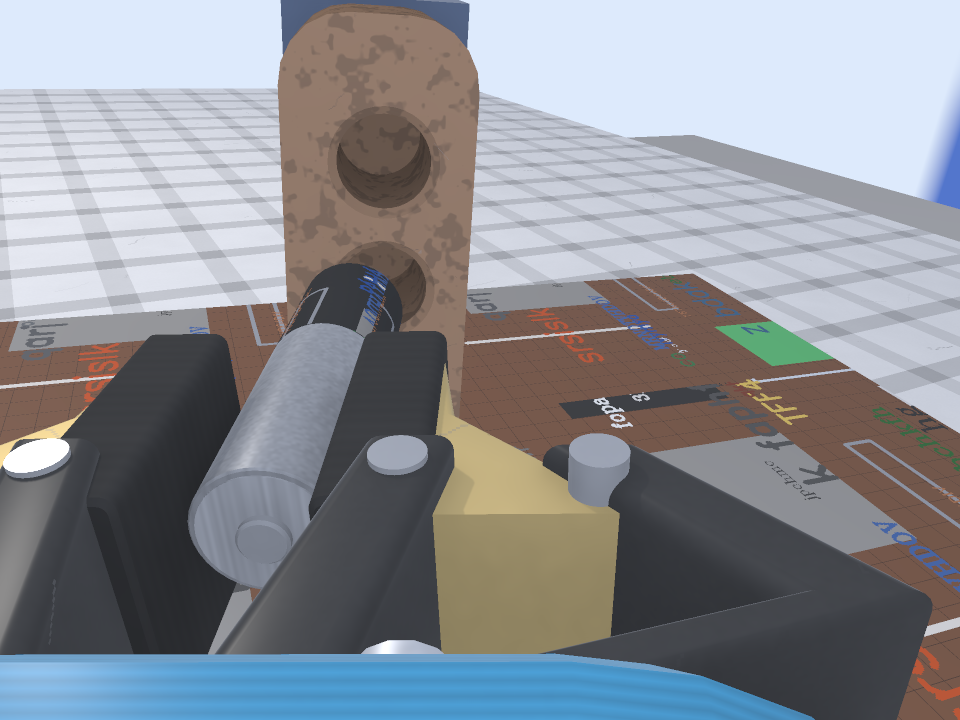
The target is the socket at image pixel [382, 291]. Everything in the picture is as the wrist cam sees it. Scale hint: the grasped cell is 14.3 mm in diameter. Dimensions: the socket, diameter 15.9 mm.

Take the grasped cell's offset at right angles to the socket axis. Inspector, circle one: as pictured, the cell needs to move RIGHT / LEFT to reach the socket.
Right
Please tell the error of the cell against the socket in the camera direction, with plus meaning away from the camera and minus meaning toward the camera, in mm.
-8 mm
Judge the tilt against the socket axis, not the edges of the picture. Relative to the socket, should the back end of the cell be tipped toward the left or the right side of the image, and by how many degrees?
Toward the right side, 9 degrees
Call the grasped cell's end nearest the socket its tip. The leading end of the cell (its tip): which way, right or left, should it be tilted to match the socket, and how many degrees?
Left, 9°
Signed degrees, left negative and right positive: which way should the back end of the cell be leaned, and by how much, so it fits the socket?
+9°
